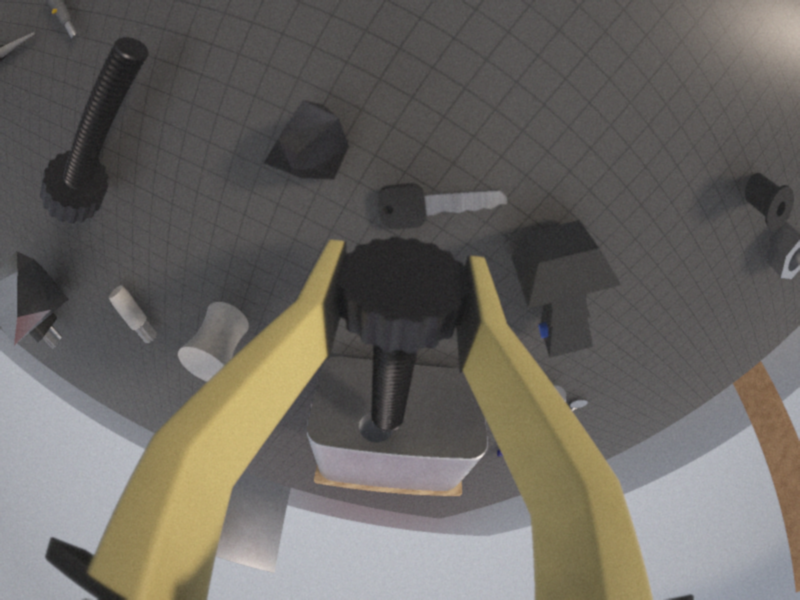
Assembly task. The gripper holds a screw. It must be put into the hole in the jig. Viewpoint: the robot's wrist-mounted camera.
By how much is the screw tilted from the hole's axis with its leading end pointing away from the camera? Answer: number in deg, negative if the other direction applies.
0
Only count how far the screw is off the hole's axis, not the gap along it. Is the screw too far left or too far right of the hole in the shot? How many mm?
Right, 4.9 mm
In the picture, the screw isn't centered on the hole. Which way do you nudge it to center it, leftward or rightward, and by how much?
Leftward, 4.9 mm
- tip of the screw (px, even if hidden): [387, 418]
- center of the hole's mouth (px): [376, 426]
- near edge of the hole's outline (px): [374, 442]
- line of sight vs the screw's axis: 27°
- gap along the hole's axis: 10.7 mm
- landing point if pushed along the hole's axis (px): [386, 427]
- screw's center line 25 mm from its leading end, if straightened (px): [391, 391]
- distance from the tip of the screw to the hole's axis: 4.9 mm
